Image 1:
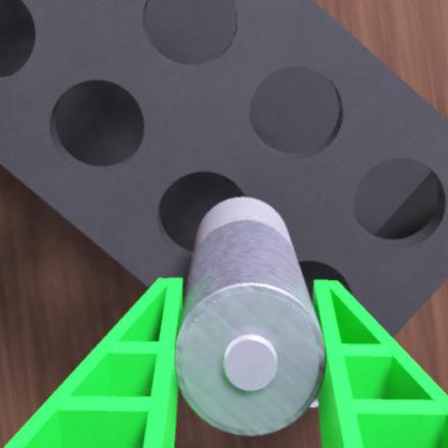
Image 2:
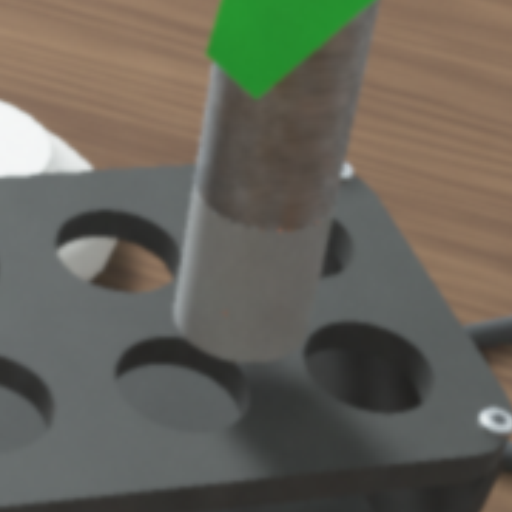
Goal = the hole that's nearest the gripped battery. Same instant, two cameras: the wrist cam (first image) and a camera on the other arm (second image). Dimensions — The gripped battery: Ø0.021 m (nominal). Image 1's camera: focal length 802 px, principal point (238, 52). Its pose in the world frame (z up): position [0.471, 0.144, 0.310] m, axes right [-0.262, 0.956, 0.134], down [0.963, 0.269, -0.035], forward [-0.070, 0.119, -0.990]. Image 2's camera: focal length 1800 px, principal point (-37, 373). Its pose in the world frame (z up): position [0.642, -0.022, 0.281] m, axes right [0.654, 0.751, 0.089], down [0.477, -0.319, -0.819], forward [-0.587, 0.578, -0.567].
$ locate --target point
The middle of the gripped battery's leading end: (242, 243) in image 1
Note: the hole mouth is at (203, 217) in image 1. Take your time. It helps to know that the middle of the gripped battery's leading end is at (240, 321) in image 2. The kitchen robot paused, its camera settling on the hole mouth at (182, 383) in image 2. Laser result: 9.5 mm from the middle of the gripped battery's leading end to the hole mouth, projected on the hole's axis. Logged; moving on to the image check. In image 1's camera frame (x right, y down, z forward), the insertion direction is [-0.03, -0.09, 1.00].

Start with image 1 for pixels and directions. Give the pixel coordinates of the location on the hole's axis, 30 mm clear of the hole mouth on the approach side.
(201, 261)
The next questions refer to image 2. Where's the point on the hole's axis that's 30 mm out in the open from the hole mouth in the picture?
(226, 239)
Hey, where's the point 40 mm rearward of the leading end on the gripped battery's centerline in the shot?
(280, 107)
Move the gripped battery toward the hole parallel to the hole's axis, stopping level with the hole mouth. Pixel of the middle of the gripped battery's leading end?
(226, 364)
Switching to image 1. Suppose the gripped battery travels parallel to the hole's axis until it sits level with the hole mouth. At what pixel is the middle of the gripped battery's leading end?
(241, 230)
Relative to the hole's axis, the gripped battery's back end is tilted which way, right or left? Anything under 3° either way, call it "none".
none
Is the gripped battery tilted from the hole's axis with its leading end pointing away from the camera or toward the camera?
Away
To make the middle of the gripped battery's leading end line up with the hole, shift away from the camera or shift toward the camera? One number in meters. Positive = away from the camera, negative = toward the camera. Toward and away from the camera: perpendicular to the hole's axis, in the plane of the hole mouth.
-0.003
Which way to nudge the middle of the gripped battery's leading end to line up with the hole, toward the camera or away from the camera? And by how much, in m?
Toward, 0.003 m
